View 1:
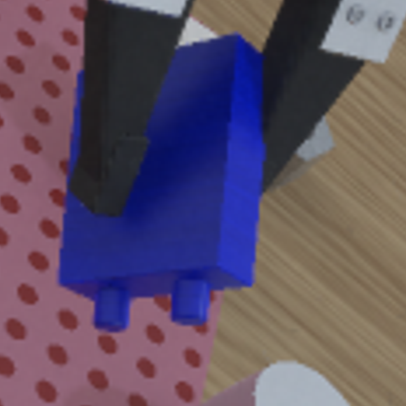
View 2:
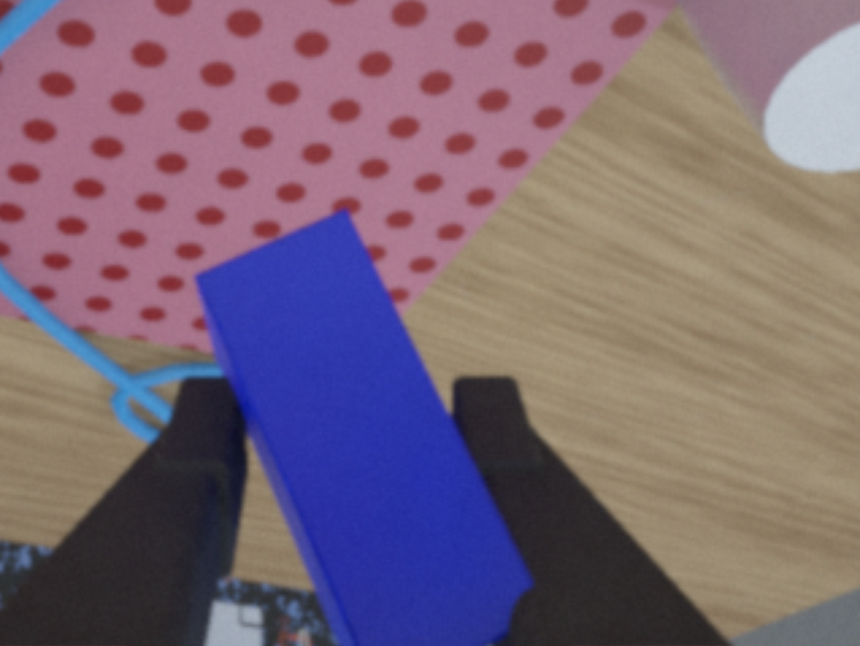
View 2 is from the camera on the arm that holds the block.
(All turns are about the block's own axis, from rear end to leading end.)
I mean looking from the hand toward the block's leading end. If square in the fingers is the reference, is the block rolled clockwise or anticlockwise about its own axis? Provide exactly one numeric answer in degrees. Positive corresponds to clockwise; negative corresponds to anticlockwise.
-26
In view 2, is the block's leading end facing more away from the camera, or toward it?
away
